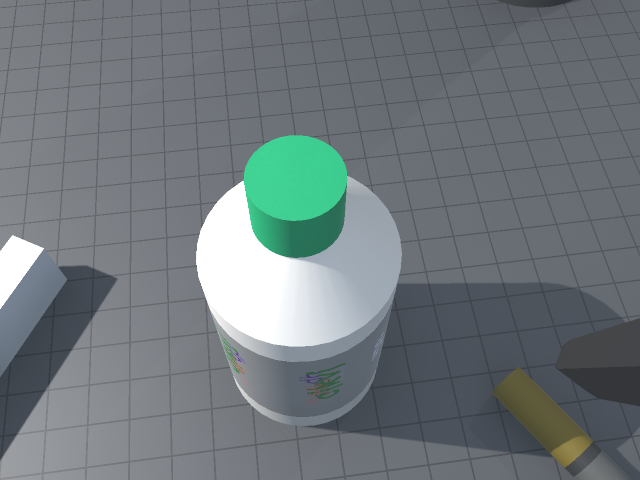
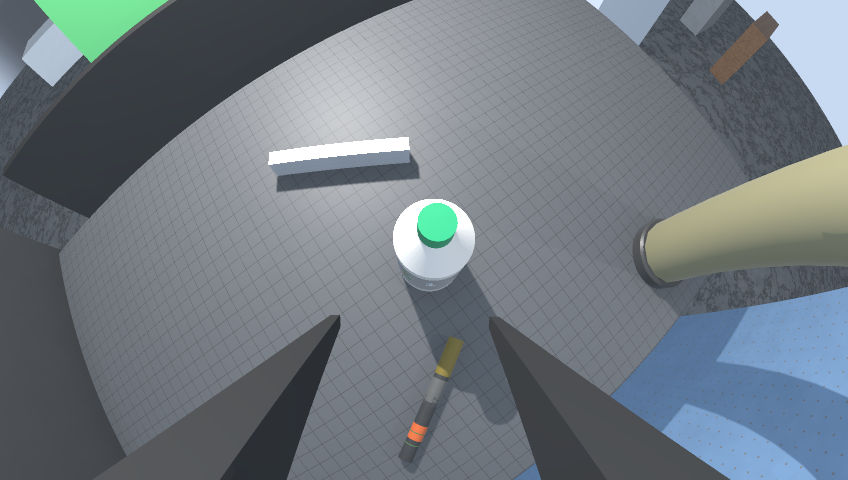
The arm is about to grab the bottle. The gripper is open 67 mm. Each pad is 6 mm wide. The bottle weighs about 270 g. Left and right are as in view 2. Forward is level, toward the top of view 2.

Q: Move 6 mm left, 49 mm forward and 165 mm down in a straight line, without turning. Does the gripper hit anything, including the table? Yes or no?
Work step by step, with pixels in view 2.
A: Path of the gripper's tip: (414, 322) to (408, 272)
Height above the table: 209 mm to 44 mm
After 131 mm, a finger hits the bottle at (450, 276).
Answer: Yes
